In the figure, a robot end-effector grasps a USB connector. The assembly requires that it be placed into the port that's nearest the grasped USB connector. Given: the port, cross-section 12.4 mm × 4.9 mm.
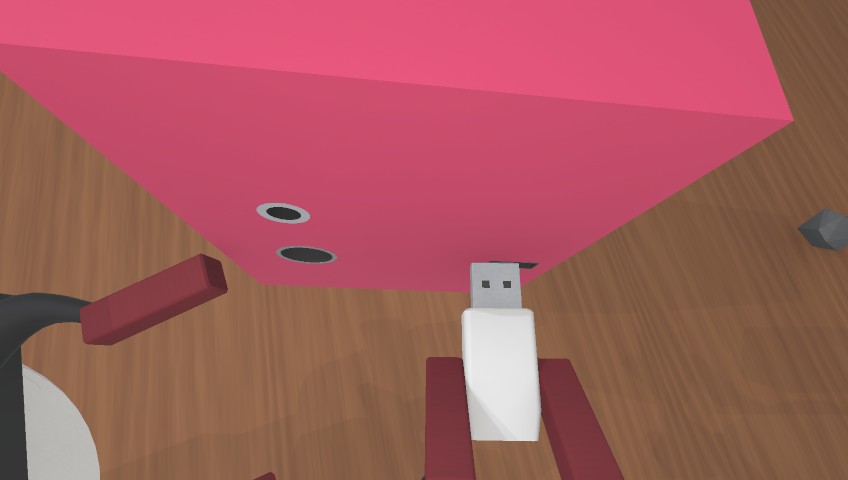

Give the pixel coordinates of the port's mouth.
[511, 264]
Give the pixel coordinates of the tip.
[493, 264]
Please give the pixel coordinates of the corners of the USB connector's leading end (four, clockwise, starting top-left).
[471, 262], [519, 262], [515, 267], [469, 266]
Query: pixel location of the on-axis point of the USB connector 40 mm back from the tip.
[502, 437]
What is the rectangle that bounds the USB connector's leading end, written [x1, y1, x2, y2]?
[469, 262, 519, 267]
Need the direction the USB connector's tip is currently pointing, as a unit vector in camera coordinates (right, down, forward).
[0.01, -0.94, 0.34]
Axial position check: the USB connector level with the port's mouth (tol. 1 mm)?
Yes
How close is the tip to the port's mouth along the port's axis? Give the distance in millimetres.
0.2 mm
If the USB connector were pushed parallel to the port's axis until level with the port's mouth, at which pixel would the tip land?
[493, 264]
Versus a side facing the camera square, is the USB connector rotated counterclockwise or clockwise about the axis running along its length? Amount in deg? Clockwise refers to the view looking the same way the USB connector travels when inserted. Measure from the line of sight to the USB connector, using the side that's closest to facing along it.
Clockwise, 10°
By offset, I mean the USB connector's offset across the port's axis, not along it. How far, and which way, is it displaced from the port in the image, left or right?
4.5 mm left
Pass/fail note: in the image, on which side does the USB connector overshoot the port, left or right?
Left
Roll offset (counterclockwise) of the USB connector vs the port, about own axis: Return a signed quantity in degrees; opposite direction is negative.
7
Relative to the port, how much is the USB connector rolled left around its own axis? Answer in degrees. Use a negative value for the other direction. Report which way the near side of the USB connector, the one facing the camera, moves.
7
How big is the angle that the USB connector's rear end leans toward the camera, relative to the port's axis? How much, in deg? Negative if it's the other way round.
0
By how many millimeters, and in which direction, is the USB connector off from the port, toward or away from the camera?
1.5 mm toward the camera
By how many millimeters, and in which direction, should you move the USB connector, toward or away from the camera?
1.5 mm away from the camera
